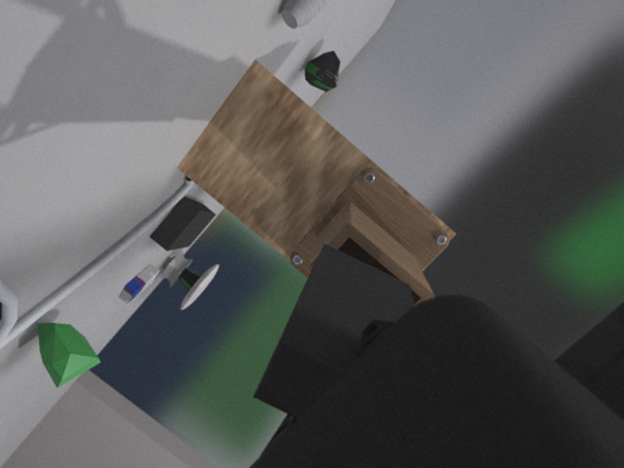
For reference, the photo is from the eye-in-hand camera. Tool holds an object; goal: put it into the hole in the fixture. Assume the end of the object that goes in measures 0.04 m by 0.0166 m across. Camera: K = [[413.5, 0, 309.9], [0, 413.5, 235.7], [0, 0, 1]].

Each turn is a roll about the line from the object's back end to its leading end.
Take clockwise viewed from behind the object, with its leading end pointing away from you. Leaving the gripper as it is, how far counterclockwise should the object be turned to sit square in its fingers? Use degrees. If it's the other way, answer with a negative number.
-15.3

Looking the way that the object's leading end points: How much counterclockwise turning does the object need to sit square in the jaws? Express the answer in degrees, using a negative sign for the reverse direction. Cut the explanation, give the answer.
-15.3
